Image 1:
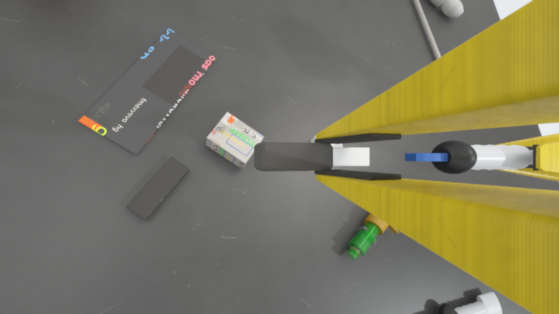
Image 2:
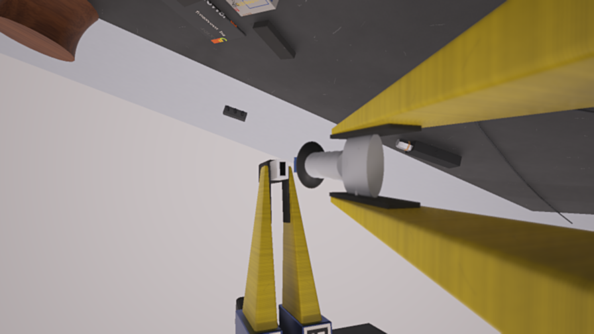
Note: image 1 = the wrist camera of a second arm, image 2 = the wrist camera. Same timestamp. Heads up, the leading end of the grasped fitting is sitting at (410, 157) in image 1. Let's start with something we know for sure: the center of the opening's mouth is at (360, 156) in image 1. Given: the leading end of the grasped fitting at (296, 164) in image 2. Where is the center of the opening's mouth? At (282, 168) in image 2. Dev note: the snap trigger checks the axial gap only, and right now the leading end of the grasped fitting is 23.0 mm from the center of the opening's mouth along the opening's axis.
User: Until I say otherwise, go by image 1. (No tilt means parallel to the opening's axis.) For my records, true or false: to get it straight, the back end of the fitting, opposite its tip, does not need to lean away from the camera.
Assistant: False
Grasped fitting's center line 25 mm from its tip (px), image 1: (463, 157)
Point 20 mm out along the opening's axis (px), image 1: (404, 156)
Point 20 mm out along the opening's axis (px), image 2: (294, 165)
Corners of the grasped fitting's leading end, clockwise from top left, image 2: (293, 157), (299, 157), (299, 172), (293, 172)
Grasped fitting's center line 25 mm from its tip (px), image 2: (316, 165)
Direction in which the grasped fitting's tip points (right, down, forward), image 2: [-0.33, -0.01, 0.94]
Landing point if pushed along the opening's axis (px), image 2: (282, 168)
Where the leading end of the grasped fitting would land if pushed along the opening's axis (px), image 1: (360, 157)
